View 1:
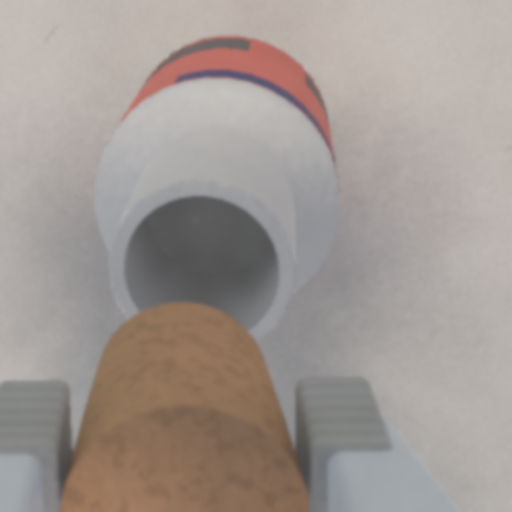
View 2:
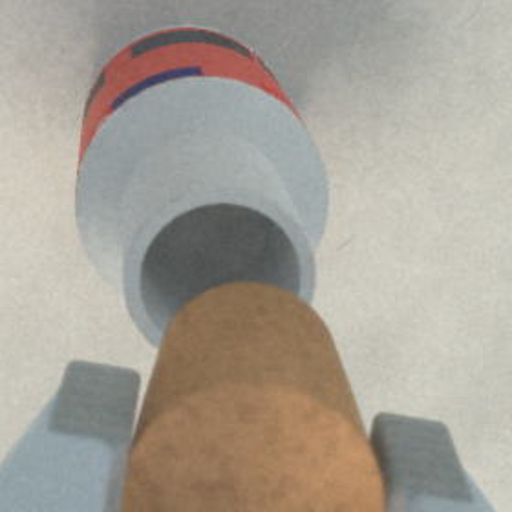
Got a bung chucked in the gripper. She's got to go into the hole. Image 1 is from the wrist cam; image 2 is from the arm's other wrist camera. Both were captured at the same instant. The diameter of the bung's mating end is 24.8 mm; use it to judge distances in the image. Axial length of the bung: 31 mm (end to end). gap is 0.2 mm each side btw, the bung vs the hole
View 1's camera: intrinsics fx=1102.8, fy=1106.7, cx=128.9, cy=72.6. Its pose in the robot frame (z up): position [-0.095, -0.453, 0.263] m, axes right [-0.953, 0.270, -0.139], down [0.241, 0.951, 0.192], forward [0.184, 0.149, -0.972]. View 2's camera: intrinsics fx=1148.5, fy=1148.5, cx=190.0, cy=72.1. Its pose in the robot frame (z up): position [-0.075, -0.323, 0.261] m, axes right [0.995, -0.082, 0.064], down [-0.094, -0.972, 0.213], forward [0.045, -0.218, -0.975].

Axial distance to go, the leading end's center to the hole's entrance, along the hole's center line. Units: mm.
34 mm

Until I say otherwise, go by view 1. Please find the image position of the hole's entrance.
(200, 270)

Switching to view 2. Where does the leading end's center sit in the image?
(247, 367)

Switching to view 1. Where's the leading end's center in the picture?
(182, 383)

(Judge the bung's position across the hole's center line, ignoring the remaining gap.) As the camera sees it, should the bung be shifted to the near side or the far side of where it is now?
the near side

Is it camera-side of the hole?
No.

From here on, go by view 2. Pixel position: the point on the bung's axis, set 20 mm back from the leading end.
(249, 448)

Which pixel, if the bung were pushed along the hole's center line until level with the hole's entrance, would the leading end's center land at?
(222, 265)

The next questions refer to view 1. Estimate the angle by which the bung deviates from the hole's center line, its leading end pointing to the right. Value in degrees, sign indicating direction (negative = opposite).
-5.8

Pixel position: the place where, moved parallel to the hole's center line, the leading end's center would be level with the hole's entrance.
(201, 285)

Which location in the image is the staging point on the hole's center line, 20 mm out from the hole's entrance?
(190, 321)

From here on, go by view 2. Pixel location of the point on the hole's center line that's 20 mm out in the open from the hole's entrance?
(233, 336)

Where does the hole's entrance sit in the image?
(220, 280)

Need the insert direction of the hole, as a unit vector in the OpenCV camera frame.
[-0.06, -0.21, 0.97]

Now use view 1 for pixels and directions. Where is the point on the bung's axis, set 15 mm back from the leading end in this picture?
(183, 442)

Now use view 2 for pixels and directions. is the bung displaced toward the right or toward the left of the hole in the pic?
toward the right

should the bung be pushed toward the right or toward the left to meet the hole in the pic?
toward the left

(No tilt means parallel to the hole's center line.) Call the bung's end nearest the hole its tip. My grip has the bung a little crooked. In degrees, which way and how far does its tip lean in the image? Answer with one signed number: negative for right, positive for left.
-5.4°

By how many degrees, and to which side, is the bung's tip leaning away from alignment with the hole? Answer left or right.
5.4 degrees, right
